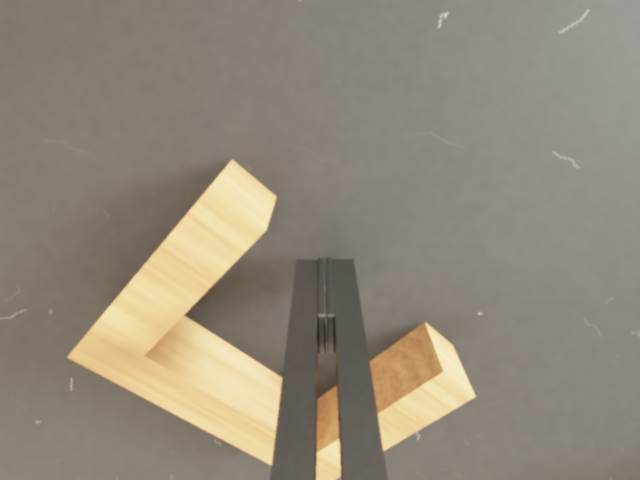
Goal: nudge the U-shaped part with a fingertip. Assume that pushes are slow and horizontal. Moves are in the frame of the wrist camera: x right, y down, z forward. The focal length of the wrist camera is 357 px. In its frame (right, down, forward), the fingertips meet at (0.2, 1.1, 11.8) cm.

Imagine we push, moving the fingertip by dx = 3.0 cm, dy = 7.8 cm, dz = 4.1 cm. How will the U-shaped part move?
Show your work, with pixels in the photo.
The push goes from (325, 274) to (391, 440).
In the photo, it goes mostly down.
The center of mass is at (264, 364). Projected to the push's height, it's at (265, 357).
The push's line passes right of the center of mass.
Pushing down, right of the center of mass, turns it clockwise.
Answer: It slides, and turns clockwise by about 25° (seen from above).
